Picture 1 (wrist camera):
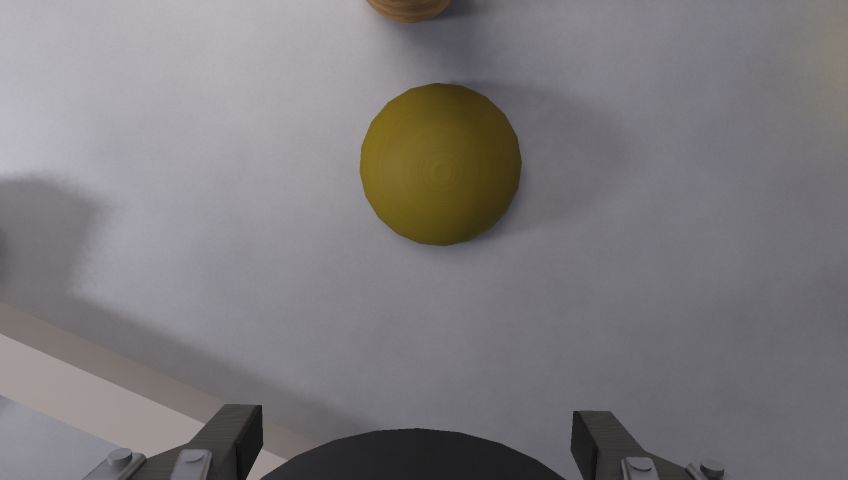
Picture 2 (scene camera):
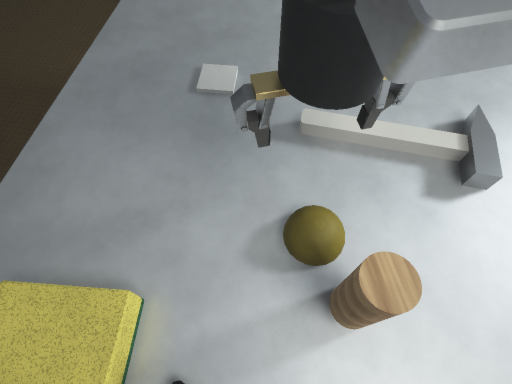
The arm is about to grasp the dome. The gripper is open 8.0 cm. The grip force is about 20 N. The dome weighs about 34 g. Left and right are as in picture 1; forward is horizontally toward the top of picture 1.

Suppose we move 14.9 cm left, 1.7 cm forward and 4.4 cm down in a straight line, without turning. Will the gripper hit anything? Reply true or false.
false
